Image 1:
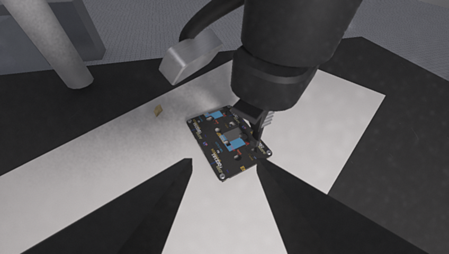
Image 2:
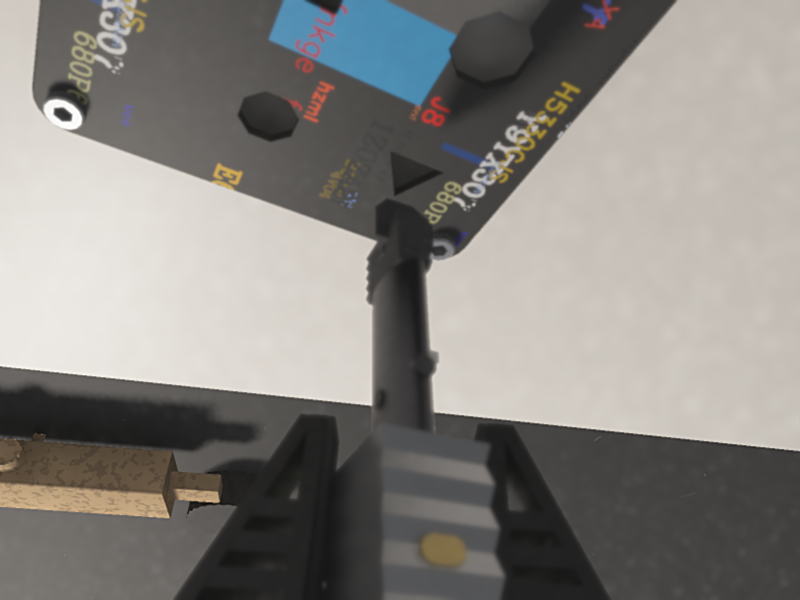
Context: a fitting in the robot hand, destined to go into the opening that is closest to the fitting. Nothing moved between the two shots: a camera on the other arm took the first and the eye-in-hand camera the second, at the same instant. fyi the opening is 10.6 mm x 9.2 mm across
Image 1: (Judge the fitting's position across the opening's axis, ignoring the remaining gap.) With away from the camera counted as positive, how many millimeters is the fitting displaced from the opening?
-2 mm
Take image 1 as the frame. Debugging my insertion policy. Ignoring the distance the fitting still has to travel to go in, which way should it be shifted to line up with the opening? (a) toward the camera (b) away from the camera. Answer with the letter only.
b
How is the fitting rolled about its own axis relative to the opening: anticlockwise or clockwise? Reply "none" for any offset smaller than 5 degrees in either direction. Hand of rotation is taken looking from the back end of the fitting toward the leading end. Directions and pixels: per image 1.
none
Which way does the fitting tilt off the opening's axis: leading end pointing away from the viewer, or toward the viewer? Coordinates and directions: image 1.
toward
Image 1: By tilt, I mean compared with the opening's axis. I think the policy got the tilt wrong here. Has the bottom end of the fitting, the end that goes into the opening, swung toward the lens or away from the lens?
toward
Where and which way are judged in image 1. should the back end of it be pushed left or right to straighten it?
left
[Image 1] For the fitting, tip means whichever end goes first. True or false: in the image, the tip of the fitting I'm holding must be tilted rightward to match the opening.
True
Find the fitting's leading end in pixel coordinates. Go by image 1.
(253, 145)
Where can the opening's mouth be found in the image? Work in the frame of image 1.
(254, 149)
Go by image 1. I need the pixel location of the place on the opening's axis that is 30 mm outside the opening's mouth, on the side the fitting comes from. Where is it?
(257, 135)
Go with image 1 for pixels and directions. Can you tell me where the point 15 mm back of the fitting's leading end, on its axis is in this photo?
(255, 138)
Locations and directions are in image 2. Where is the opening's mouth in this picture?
(409, 173)
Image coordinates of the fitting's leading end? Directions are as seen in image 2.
(396, 207)
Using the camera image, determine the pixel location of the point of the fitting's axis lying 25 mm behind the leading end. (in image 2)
(399, 330)
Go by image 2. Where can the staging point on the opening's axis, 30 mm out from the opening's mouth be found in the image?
(407, 307)
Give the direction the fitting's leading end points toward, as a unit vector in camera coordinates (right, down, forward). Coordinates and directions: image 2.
[-0.02, -0.79, 0.61]
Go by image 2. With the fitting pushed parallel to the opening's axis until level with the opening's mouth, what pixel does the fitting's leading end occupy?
(397, 168)
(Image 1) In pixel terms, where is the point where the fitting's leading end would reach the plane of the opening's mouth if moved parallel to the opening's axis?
(252, 150)
